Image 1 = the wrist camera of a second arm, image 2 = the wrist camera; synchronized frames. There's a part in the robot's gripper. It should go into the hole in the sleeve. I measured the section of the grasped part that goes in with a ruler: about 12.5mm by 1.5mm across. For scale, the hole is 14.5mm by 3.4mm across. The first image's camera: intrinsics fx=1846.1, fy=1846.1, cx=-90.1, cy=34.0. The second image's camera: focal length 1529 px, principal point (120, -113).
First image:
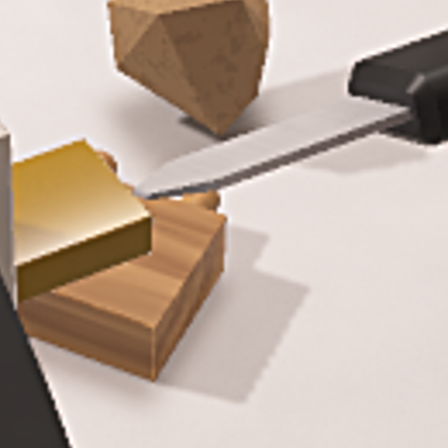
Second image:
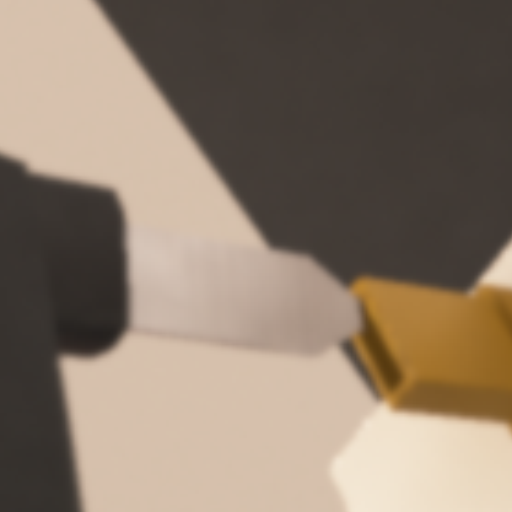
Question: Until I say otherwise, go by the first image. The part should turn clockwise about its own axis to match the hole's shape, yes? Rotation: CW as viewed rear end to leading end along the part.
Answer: No
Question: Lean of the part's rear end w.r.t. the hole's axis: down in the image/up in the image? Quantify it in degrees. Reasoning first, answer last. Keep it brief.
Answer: Leading end at (139, 194)
30 mm back along its center line: (333, 125)
If it were straight, that would be at (334, 123)
The difference has a component of 1.7 px down in the image
At about 7.53 px/mm, that's 1.7 / 7.53 = 0.2 mm
Its rear end leans asin(0.2 / 30) = 0° that way
Final answer: 0°
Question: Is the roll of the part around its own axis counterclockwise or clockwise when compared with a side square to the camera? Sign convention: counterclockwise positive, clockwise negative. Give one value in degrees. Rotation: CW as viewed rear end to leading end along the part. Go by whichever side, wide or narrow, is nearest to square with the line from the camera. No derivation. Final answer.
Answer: 20
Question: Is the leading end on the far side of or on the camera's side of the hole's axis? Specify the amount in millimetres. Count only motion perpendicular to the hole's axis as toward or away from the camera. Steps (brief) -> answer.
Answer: The first image: leading end at (139, 194), hole at (118, 193)
The second image: leading end at (358, 314), hole at (373, 342)
Let g be the gap along the axis, d the offset away from the first image's camera, and s the offset downward in the first image
s ≈ 1.1 mm
In the first image it looks 2.5 mm out along the axis: 0.93 g - 0.38 d = 2.5
In the second image it looks -3.1 mm across the axis (down is positive): -1.0 d = -3.1
Solving: g = 4.0 mm, d = 3.1 mm
Final answer: Far side, 3.1 mm
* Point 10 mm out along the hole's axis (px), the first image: (186, 168)
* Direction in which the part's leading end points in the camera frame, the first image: [-0.91, 0.28, -0.32]
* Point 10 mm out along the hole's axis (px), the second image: (314, 334)
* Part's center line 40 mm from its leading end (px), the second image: (98, 271)
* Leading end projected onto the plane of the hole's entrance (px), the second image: (381, 318)
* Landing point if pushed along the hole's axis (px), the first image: (112, 204)
